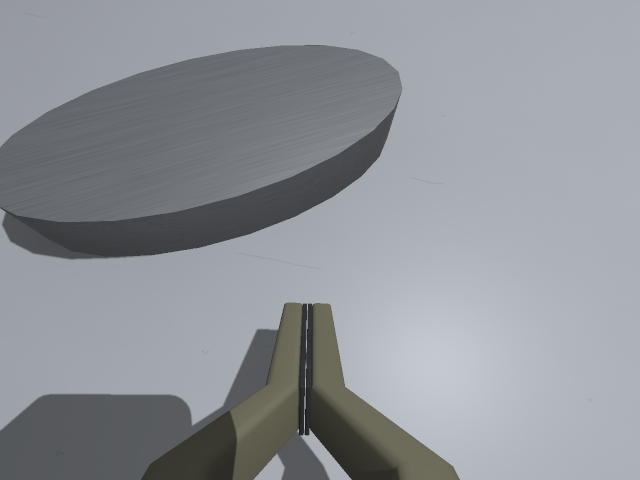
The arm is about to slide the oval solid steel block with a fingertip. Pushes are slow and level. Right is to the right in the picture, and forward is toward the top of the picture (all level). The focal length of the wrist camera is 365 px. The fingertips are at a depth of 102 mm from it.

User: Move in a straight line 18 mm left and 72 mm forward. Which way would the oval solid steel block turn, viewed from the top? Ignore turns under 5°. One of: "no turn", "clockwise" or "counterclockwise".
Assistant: counterclockwise
